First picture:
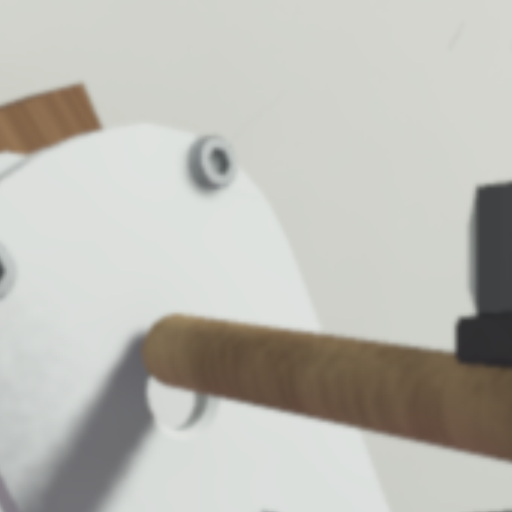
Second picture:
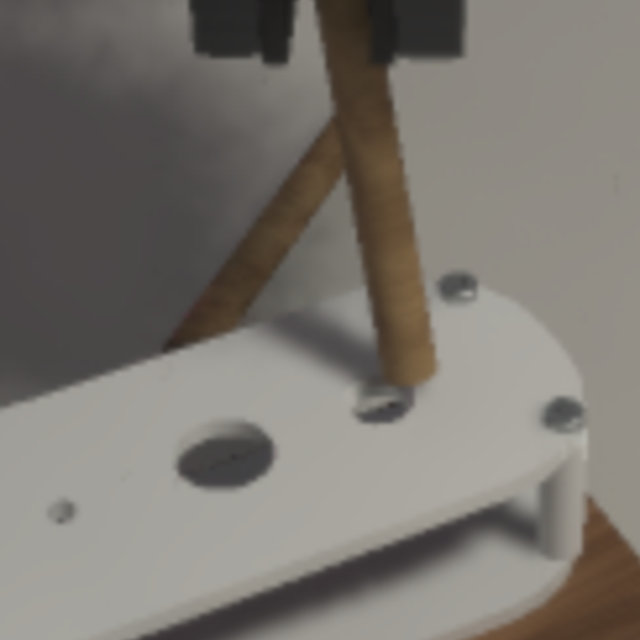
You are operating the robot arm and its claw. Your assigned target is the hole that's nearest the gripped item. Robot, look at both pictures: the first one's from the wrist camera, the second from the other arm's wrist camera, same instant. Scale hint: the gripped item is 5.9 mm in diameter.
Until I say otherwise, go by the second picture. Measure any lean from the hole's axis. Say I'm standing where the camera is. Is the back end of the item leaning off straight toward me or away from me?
Away
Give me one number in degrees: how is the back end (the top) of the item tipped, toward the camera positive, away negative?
-11°
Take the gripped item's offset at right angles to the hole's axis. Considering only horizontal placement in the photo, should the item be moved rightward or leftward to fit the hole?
It should be moved leftward.
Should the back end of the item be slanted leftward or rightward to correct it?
It should be slanted rightward.
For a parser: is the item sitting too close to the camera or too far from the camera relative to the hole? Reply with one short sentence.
It is too far from the camera.
